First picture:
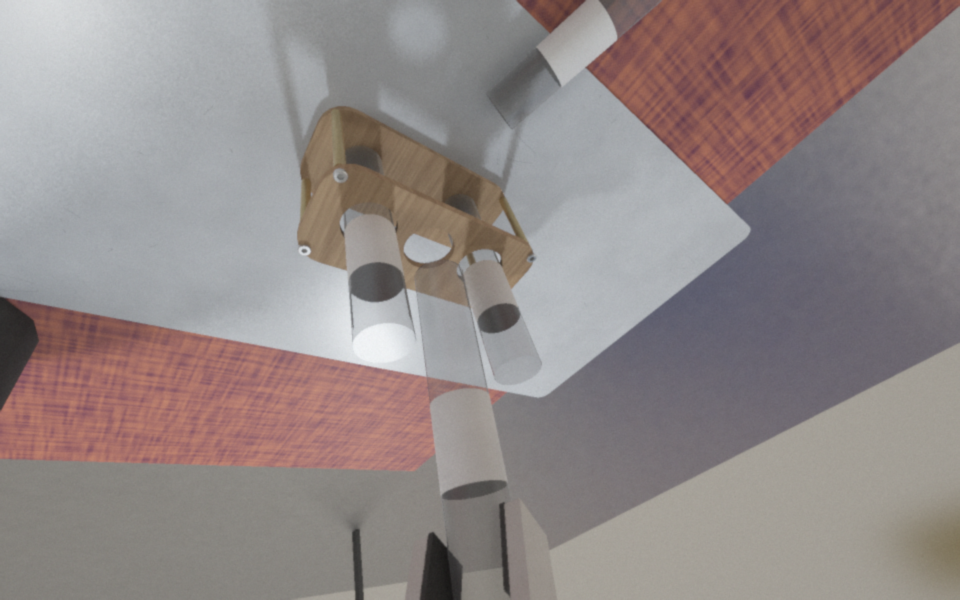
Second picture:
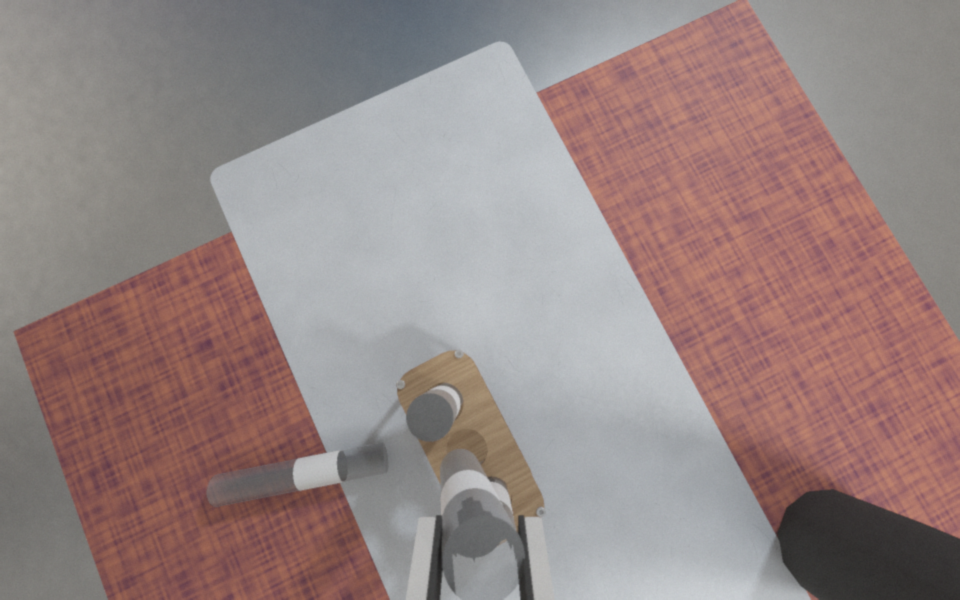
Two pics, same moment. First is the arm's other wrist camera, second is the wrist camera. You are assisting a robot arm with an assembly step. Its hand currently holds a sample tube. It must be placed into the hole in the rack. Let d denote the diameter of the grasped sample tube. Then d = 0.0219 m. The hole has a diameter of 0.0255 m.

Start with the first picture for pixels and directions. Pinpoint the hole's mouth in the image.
(429, 249)
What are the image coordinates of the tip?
(438, 274)
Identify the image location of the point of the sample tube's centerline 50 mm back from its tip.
(455, 374)
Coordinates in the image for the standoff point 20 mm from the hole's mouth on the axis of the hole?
(437, 276)
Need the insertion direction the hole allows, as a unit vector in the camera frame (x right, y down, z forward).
[-0.25, -0.74, 0.63]
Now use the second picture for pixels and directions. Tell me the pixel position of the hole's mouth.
(466, 450)
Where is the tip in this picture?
(459, 469)
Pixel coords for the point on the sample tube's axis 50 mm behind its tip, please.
(465, 491)
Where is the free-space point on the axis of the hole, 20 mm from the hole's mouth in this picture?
(465, 457)
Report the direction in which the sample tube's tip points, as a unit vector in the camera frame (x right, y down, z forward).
[-0.10, 0.17, 0.98]
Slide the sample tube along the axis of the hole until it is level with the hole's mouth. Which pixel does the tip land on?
(461, 458)
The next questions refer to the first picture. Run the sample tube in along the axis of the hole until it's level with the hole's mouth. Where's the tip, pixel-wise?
(429, 239)
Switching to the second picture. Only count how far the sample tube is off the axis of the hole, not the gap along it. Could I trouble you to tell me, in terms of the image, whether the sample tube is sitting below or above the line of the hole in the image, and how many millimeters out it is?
Below, 5.1 mm
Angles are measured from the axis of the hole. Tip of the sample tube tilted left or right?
Left
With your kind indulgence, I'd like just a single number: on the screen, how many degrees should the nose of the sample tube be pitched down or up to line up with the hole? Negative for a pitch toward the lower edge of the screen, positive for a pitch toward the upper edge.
+3°
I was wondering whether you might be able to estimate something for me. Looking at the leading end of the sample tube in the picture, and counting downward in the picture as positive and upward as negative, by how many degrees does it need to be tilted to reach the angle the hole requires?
-3°
